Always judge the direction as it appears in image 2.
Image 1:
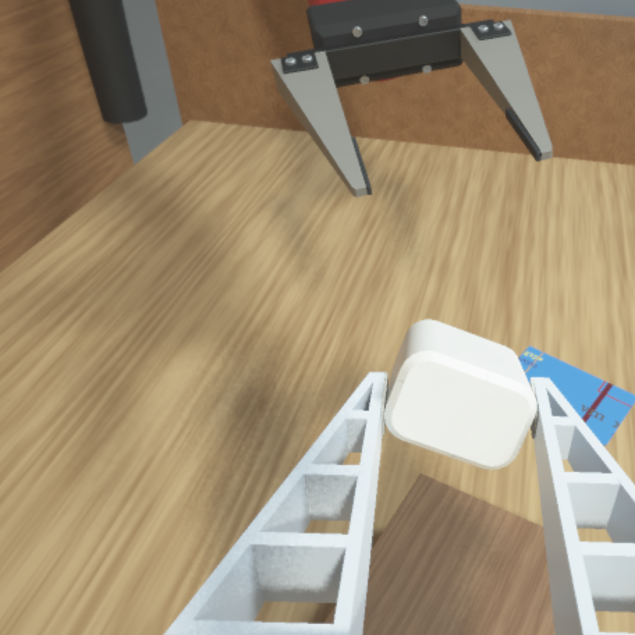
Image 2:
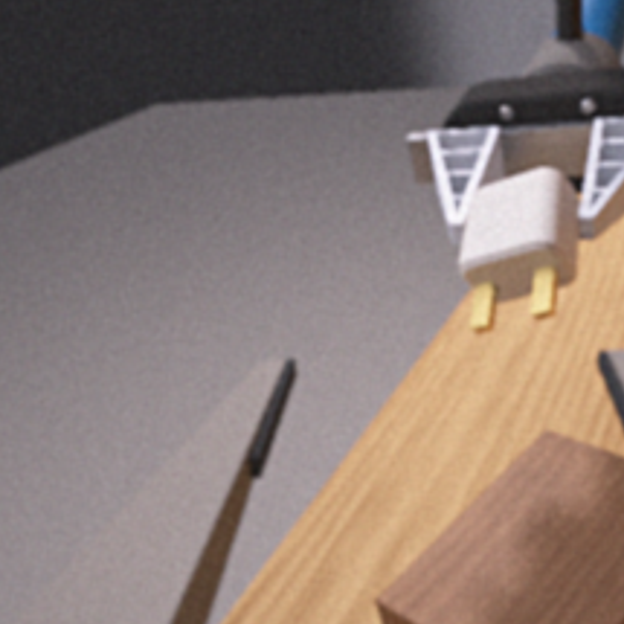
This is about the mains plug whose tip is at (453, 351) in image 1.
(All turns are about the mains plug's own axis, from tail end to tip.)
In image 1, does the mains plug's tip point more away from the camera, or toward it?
away
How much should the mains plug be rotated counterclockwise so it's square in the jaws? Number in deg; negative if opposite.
-19
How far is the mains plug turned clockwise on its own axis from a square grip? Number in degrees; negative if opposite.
-19
